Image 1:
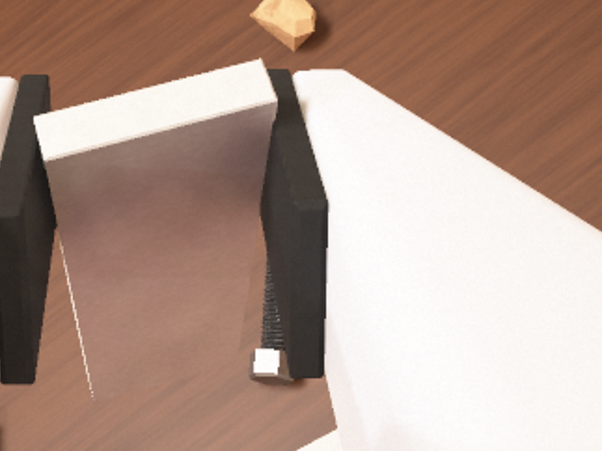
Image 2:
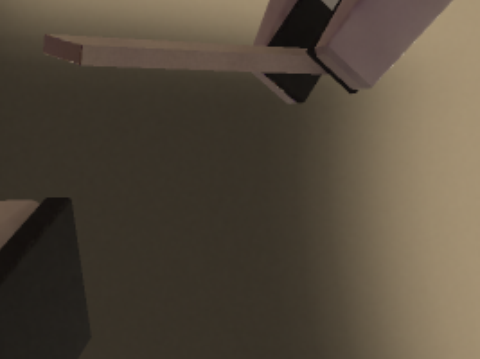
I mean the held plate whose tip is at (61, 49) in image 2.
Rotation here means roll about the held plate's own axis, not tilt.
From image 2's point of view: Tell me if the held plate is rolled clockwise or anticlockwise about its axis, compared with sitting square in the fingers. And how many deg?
15 degrees clockwise
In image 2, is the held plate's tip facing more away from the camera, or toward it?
Toward
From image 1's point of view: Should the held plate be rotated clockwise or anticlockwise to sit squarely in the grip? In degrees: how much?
15 degrees clockwise
